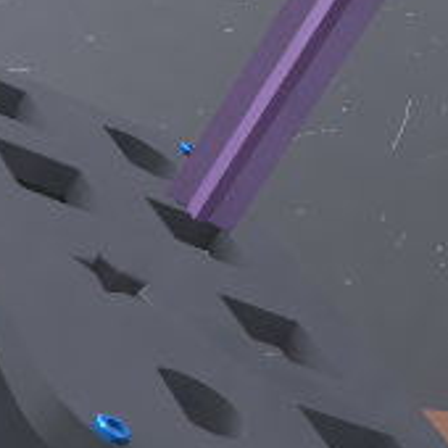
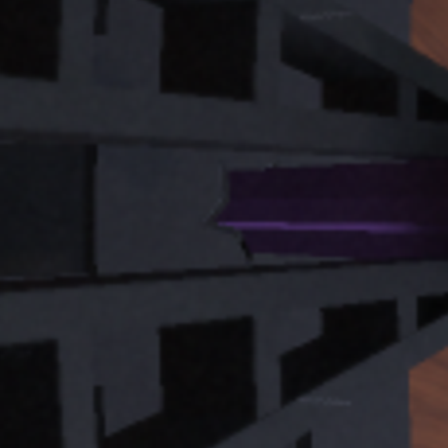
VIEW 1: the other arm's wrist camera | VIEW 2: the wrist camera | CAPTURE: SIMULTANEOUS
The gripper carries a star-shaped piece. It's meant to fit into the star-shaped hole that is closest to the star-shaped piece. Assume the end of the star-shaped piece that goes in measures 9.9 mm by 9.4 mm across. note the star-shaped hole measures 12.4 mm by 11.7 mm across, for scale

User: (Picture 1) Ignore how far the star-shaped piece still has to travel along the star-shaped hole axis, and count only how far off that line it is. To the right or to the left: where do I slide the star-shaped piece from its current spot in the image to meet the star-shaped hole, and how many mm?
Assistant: To the left, 5 mm

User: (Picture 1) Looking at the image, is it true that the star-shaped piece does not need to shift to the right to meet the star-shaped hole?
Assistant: Yes

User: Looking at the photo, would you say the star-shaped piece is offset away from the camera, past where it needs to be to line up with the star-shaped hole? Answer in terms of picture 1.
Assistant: Yes

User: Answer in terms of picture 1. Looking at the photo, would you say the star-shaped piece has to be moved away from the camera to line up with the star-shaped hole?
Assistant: No
